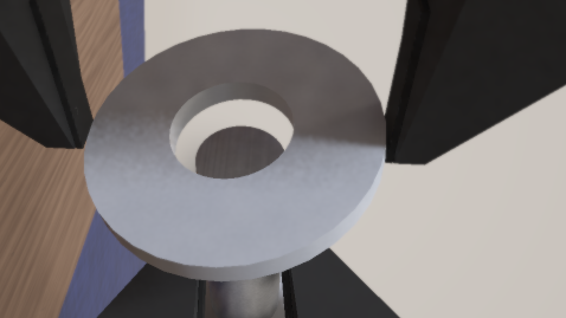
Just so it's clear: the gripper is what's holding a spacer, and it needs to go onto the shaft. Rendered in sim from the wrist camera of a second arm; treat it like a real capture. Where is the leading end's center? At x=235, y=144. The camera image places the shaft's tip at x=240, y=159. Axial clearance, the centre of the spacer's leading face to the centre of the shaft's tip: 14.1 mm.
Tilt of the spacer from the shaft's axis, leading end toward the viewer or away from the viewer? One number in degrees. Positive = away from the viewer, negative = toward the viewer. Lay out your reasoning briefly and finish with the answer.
Leading end at x=235, y=144
10 mm back along its center line: x=224, y=99
If it were straight, that would be at x=233, y=97
The difference has a component of 2.0 px toward the viewer
At about 4.95 px/mm, that's 2.0 / 4.95 = 0.4 mm
Its tail end leans asin(0.4 / 10) = 2° that way, so its leading end points away from the viewer
Answer: 2
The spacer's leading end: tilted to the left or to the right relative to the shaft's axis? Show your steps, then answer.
Leading end at x=235, y=144
10 mm back along its center line: x=224, y=99
If it were straight, that would be at x=233, y=97
The difference has a component of 8.6 px to the left
At about 7.11 px/mm, that's 8.6 / 7.11 = 1.2 mm
Its tail end leans asin(1.2 / 10) = 7° that way, so its leading end points to the right
Answer: right
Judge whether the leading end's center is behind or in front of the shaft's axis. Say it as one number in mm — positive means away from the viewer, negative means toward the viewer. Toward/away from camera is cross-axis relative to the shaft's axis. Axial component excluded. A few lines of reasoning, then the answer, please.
Leading end at x=235, y=144, shaft at x=240, y=159
Gap along the axis ≈ 14.1 mm
Pushed straight on, it lands at x=237, y=199
Its miss has a component of 39.8 px toward the viewer
Scale that way ≈ 4.56 px/mm
Offset = 39.8 / 4.56 = 8.7 mm
Answer: -8.7
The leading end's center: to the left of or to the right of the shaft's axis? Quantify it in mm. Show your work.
Leading end at x=235, y=144, shaft at x=240, y=159
Gap along the axis ≈ 14.1 mm
Pushed straight on, it lands at x=237, y=199
Its miss has a component of 4.8 px to the left
Scale that way ≈ 5.72 px/mm
Offset = 4.8 / 5.72 = 0.8 mm
Answer: 0.8 mm left
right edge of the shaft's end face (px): x=286, y=157
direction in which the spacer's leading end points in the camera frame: [0.15, 0.69, 0.71]
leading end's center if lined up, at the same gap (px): x=239, y=103
